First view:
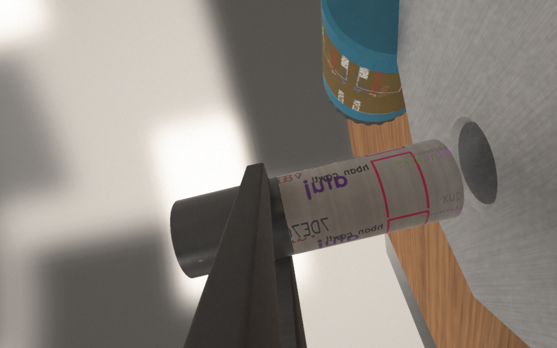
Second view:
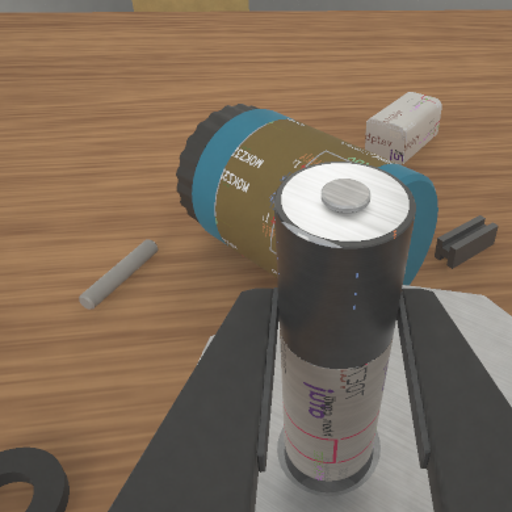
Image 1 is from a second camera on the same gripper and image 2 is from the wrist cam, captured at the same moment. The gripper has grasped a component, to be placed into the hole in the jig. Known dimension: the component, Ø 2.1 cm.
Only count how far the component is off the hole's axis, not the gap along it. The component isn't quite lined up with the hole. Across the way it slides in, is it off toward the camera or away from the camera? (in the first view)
toward
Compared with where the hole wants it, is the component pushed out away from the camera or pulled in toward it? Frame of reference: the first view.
Pulled in
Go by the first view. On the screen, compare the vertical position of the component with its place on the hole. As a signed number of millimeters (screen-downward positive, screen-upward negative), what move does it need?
-2 mm
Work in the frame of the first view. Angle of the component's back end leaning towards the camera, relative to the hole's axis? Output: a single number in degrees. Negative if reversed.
4
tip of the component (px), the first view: (443, 177)
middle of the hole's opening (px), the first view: (470, 164)
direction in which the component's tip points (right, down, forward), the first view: [0.97, -0.23, -0.03]
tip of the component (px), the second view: (329, 436)
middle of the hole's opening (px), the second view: (329, 445)
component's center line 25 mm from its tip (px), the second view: (333, 375)
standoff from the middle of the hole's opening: 8 mm
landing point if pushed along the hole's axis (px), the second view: (328, 456)
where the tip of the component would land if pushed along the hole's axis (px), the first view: (476, 171)
